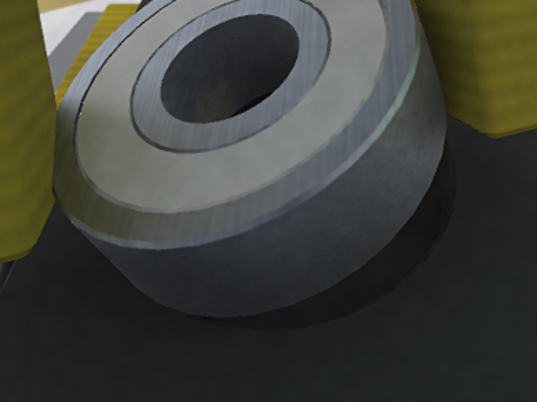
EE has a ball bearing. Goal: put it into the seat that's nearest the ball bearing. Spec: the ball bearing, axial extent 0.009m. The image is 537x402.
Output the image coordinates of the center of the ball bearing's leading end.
[272, 138]

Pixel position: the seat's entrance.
[285, 166]

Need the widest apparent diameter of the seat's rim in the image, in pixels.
340 px

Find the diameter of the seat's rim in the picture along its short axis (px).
257 px

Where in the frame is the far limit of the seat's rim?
[275, 63]

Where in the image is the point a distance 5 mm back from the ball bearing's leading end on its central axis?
[248, 97]

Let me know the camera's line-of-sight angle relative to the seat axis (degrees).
43 degrees

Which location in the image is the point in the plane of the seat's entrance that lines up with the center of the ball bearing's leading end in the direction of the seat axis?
[277, 185]

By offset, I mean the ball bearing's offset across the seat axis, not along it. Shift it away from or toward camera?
Away

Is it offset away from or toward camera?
Toward

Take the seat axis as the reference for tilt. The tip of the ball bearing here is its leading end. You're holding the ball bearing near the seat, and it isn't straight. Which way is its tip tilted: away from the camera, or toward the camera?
away

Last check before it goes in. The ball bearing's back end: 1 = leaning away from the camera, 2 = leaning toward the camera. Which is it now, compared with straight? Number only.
2

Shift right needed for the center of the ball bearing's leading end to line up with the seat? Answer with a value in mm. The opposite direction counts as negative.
0.8

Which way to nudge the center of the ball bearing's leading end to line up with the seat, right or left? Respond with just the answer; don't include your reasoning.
Right

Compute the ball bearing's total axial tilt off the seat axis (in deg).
18 degrees
